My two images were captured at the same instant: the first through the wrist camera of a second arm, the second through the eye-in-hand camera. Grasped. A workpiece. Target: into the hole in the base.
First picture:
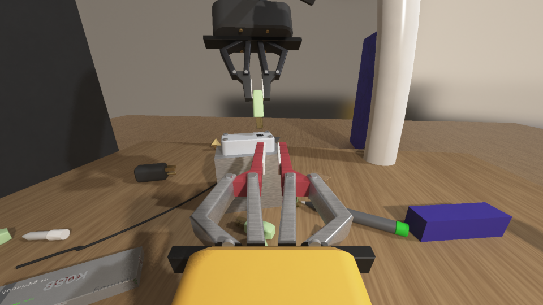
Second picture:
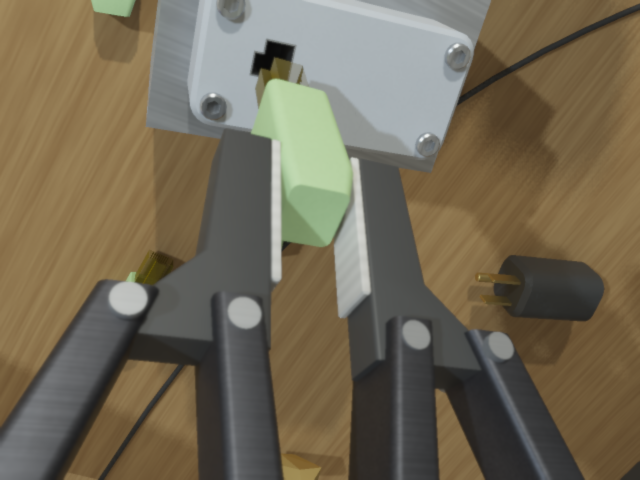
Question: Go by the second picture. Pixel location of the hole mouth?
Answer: (275, 67)

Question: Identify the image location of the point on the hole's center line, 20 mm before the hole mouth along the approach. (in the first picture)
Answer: (258, 120)

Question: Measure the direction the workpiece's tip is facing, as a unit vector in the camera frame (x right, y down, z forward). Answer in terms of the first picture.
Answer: [0.03, 0.99, 0.15]

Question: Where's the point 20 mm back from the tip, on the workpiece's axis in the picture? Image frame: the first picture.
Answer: (258, 113)

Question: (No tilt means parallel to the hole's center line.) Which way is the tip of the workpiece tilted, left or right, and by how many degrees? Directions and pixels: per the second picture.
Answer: Right, 4 degrees

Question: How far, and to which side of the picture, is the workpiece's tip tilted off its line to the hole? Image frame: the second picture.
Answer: 4° to the right

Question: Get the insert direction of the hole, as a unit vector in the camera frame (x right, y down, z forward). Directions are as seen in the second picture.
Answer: [-0.22, -0.48, 0.85]

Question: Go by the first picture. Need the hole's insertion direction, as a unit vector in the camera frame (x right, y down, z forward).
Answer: [0.01, 0.94, 0.35]

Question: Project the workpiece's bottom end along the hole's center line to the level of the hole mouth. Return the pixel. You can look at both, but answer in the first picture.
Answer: (258, 134)

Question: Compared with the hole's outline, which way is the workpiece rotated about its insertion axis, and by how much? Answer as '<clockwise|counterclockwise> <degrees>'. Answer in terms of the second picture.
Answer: clockwise 3

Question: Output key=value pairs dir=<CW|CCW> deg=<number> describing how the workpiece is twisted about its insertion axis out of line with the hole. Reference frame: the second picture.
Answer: dir=CW deg=3

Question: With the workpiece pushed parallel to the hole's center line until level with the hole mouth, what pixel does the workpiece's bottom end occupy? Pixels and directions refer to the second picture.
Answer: (274, 73)

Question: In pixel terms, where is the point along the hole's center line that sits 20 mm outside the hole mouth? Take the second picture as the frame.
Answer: (290, 90)

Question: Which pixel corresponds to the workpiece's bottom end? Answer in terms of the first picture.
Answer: (258, 128)

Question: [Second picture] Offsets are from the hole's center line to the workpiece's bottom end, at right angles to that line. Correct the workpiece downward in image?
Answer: No

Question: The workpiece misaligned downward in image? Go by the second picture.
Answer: Yes

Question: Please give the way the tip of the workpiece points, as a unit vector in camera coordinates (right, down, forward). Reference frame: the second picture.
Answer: [-0.15, -0.65, 0.75]

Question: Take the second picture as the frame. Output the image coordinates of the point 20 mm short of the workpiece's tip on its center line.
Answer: (291, 128)

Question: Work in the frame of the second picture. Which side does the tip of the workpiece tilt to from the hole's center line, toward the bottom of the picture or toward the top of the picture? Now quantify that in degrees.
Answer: 11° up

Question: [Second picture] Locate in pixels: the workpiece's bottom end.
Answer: (280, 83)

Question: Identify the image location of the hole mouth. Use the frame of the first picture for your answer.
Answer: (259, 135)

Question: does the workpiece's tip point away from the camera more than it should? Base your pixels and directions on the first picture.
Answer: no
